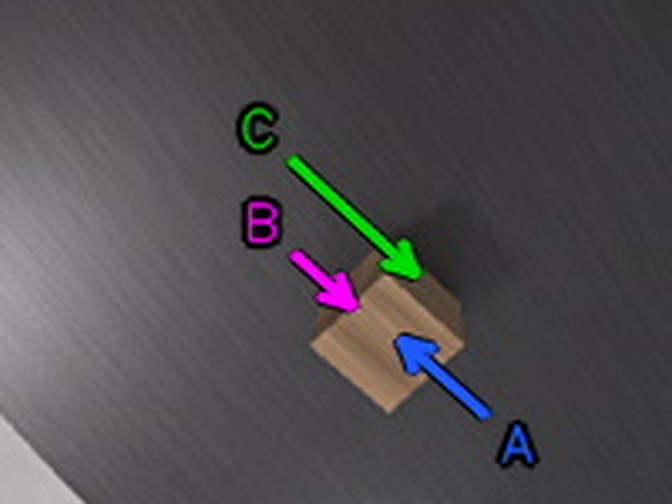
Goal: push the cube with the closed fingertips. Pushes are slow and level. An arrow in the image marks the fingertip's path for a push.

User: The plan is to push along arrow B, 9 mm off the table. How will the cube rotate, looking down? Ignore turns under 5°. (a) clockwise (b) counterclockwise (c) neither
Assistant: b
